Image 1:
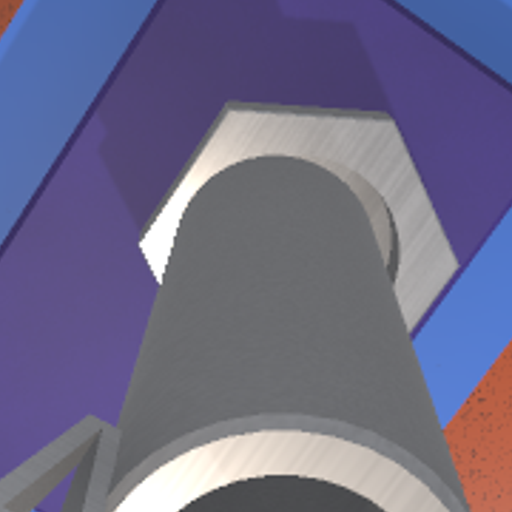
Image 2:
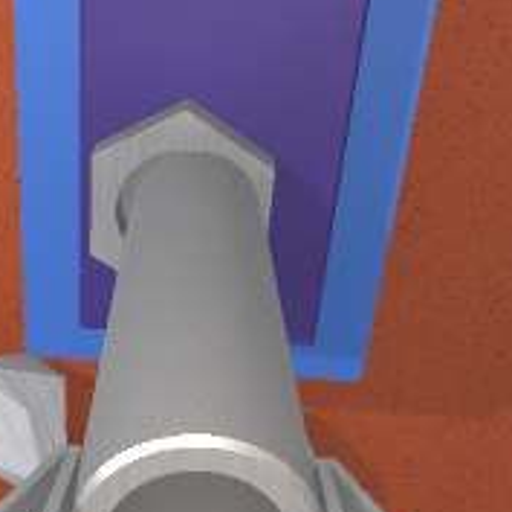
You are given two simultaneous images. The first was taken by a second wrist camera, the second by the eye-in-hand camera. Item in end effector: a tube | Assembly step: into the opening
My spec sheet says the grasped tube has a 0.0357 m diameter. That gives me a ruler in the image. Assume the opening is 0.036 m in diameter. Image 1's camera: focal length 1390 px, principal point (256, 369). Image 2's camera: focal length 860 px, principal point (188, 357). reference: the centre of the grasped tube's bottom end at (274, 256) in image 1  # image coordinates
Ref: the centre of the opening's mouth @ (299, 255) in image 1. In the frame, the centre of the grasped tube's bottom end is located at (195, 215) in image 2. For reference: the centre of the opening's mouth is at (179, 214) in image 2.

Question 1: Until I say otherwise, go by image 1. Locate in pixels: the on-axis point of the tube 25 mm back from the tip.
(275, 292)
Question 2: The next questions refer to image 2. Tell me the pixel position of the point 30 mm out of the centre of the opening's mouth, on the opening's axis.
(174, 258)
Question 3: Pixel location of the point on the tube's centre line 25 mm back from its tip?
(195, 249)
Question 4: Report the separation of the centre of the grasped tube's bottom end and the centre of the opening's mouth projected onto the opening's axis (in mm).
4.7
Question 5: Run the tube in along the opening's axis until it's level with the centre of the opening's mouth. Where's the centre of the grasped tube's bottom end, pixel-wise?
(196, 209)
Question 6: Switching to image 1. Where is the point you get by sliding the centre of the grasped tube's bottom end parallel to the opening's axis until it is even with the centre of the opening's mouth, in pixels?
(273, 250)
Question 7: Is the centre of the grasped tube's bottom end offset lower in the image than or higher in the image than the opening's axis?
Higher
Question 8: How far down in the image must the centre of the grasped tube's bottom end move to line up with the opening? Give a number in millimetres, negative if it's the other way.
0.9
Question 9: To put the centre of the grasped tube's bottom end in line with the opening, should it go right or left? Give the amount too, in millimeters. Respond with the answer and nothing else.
4.8 mm right
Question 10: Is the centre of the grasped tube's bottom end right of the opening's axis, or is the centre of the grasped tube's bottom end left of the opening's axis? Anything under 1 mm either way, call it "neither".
Left
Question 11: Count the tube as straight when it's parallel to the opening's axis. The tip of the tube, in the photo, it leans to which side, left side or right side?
right
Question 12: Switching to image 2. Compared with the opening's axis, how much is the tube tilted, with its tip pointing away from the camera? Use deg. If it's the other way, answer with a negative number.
2
